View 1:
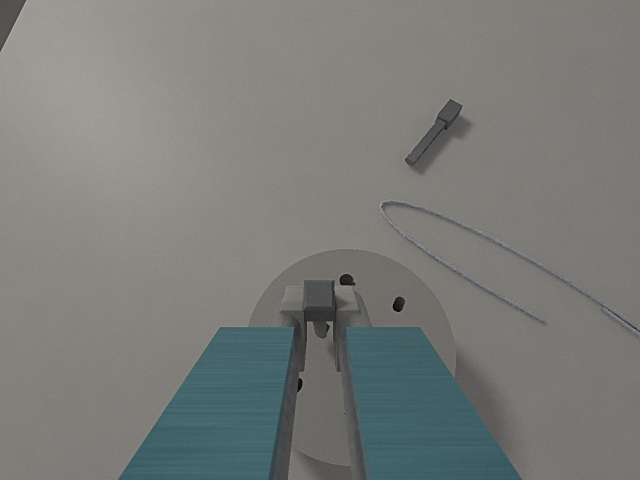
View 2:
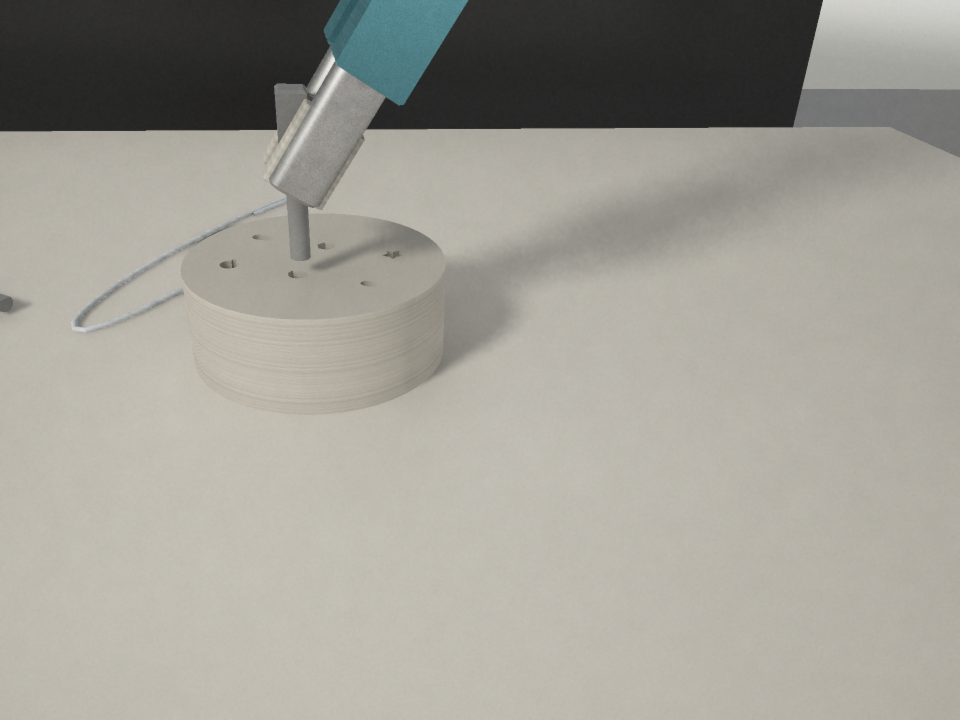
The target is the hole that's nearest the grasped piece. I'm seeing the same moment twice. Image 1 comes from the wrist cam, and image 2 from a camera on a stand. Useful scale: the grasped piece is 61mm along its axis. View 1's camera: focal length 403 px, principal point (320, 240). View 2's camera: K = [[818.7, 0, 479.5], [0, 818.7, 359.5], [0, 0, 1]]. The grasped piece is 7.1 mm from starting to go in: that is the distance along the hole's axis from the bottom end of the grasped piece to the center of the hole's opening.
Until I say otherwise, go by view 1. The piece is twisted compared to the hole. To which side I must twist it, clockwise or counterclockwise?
Clockwise

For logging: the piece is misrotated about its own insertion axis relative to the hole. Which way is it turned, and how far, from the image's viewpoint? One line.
counterclockwise 25 degrees

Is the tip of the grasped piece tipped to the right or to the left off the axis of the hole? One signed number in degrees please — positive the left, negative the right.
-1

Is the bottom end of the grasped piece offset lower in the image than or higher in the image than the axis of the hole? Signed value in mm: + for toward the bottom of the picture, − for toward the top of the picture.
+1.3
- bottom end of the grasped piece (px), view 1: (322, 330)
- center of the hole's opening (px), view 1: (323, 330)
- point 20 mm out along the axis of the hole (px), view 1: (323, 321)
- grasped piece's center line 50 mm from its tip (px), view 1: (319, 303)
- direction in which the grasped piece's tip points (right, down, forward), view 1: [0.02, 0.40, 0.92]
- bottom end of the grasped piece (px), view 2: (300, 256)
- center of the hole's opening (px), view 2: (298, 274)
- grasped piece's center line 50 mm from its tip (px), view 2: (292, 121)
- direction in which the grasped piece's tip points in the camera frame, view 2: [-0.06, 0.85, 0.52]
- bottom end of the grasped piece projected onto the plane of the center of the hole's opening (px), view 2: (301, 274)
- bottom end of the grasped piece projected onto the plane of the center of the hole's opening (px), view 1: (322, 333)
